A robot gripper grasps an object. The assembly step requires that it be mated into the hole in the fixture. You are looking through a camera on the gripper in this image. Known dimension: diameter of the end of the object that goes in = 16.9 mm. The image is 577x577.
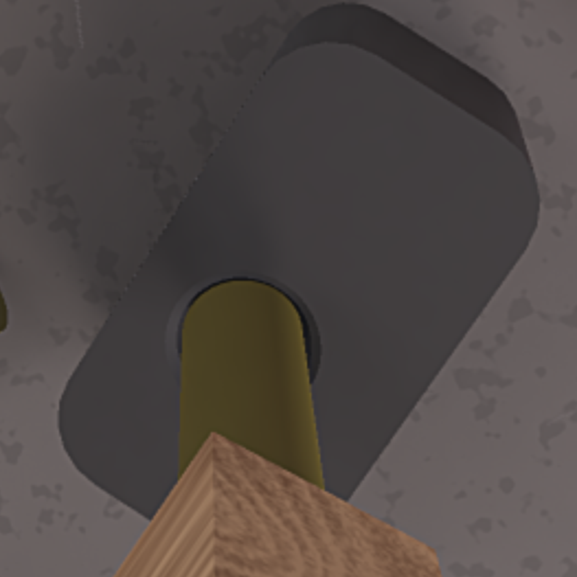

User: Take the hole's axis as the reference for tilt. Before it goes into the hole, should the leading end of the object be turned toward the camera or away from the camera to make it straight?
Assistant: away
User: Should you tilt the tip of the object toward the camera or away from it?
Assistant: away
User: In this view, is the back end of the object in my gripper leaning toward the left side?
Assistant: No
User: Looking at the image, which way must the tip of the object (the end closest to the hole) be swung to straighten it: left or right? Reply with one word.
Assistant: right
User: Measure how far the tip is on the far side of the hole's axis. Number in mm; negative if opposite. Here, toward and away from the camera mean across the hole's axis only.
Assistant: -6.4
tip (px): [242, 335]
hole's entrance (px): [242, 346]
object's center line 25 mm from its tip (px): [247, 428]
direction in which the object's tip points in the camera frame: [0.00, -0.30, 0.95]
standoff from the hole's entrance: 12.4 mm
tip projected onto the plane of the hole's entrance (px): [252, 306]
